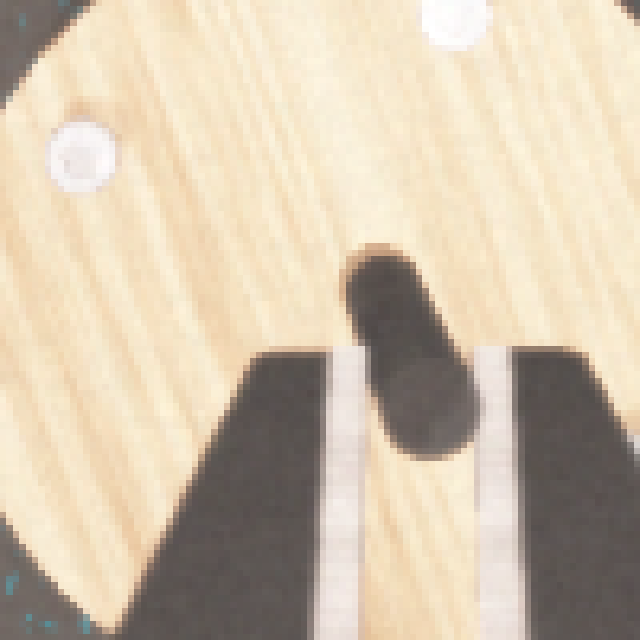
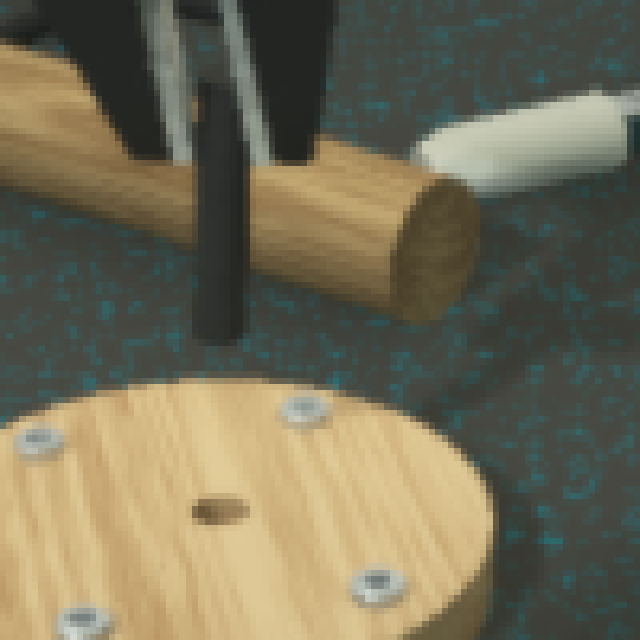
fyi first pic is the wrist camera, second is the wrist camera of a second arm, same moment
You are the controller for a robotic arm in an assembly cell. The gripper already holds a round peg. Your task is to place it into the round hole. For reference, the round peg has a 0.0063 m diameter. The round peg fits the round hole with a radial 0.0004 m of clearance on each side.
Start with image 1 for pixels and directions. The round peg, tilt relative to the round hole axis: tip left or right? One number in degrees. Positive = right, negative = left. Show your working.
Tip at (385, 296)
30 mm back along its center line: (426, 398)
If it were straight, that would be at (395, 403)
The difference has a component of 30.9 px right
At about 16.27 px/mm, that's 30.9 / 16.27 = 1.9 mm
Its back end leans asin(1.9 / 30) = 4° that way, so its tip points left
=> -4
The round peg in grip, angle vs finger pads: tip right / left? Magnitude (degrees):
left, 6°
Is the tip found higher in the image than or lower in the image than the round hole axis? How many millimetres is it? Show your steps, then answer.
Tip at (385, 296), round hole at (378, 283)
Gap along the axis ≈ 22.1 mm
Pushed straight in, it lands at (379, 240)
Its miss has a component of 43.1 px up in the image
Scale that way ≈ 11.51 px/mm
Offset = 43.1 / 11.51 = 3.7 mm
=> higher, 3.7 mm
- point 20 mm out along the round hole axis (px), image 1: (383, 338)
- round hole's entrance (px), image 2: (220, 510)
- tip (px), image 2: (219, 333)
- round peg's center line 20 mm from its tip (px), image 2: (223, 178)
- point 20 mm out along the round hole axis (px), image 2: (213, 363)
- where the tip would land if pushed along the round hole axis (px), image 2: (226, 494)
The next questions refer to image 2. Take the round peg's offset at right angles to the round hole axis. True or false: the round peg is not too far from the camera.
False
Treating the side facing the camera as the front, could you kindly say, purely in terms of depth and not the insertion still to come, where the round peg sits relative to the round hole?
Behind it
